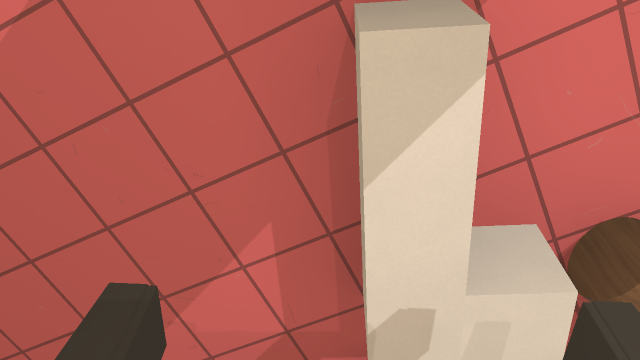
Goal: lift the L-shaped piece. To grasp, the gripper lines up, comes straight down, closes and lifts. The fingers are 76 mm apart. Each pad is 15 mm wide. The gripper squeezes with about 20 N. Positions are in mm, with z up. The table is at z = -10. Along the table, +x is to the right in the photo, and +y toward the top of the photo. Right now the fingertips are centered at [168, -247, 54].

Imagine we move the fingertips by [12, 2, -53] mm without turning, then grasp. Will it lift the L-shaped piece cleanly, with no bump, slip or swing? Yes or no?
Yes

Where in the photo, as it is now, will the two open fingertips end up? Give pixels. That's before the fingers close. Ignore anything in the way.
[262, 174] and [540, 184]

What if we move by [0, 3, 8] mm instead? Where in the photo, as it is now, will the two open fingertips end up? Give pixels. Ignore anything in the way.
[146, 336] and [593, 354]

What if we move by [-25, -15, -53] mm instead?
[140, 222] and [400, 232]
